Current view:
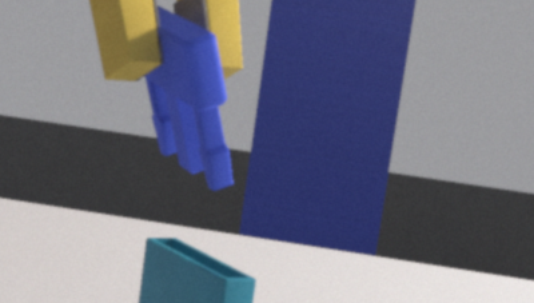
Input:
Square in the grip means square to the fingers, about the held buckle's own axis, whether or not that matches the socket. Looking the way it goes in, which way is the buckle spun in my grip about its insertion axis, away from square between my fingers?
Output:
Clockwise
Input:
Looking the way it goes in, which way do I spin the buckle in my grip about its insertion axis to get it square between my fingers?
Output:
Counterclockwise
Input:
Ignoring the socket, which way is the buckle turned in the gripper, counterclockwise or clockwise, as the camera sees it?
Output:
It's turned clockwise in the gripper.
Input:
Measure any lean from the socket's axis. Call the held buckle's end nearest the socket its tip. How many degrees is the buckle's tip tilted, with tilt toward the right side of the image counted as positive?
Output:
17°
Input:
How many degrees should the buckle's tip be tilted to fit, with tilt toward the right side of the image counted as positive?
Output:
-17°
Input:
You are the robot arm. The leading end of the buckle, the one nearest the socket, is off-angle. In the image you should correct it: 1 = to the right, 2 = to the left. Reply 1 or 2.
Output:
2
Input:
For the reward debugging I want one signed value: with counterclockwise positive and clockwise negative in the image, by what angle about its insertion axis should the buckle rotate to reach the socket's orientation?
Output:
6°
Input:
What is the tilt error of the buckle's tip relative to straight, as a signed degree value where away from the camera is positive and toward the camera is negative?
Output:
+14°
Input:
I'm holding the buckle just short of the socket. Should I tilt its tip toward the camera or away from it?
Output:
Toward the camera.
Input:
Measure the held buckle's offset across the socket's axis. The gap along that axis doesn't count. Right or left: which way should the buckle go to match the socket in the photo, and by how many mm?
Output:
Right, 4 mm
